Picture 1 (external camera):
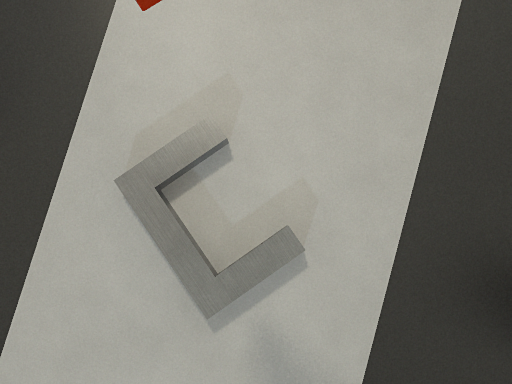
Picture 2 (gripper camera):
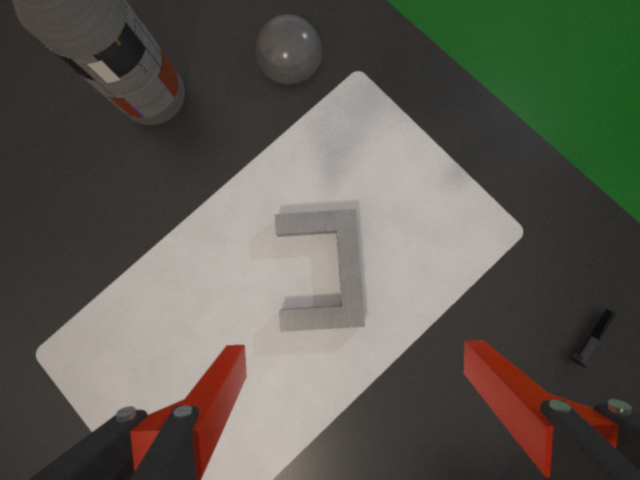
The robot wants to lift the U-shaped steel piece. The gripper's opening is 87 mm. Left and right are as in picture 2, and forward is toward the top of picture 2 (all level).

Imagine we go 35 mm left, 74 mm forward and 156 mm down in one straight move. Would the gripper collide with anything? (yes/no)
yes
